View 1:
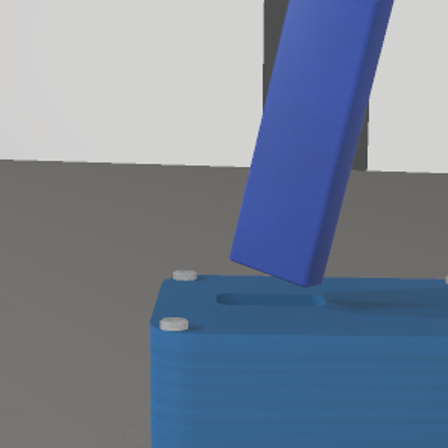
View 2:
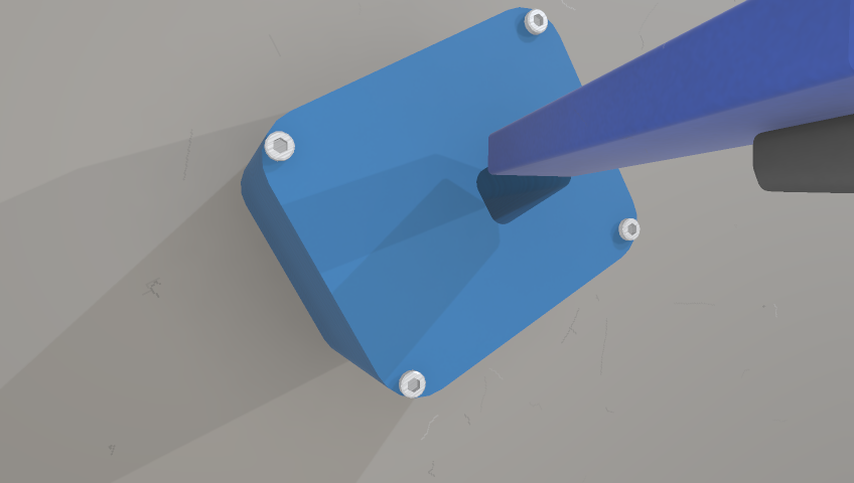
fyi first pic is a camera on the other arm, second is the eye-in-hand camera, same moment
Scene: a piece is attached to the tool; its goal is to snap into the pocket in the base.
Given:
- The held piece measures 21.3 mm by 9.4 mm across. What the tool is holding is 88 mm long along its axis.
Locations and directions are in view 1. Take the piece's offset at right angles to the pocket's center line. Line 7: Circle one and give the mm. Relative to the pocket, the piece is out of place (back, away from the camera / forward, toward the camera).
Forward, toward the camera, 5 mm
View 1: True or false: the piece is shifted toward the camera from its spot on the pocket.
True
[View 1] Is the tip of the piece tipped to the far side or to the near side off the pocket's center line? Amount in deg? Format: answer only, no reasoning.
3.1 degrees to the far side
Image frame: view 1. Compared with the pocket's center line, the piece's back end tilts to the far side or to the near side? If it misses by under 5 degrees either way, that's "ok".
ok
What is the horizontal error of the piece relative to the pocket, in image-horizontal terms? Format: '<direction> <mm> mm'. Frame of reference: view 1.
right 1 mm
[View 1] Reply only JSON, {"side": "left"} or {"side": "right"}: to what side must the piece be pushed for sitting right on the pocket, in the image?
{"side": "left"}
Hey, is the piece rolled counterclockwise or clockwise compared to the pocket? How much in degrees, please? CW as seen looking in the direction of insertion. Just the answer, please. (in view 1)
29.4 degrees clockwise
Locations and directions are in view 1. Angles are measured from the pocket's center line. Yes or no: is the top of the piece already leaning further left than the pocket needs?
no
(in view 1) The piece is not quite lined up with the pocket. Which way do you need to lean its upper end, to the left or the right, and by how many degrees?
To the left, 12.5°
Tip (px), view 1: x=275, y=272
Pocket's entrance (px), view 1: x=271, y=299
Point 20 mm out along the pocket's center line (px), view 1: x=272, y=216
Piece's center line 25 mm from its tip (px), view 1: x=300, y=168
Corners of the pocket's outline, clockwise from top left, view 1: x=216, y=293, x=323, y=294, x=327, y=306, x=215, y=304
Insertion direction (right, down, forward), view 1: [-0.04, 0.97, 0.24]
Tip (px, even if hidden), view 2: x=532, y=155
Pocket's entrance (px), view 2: x=525, y=178
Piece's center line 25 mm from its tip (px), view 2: x=582, y=139
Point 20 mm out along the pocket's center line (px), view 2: x=578, y=166
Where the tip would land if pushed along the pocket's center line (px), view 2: x=514, y=160
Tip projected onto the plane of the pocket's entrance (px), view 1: x=274, y=304
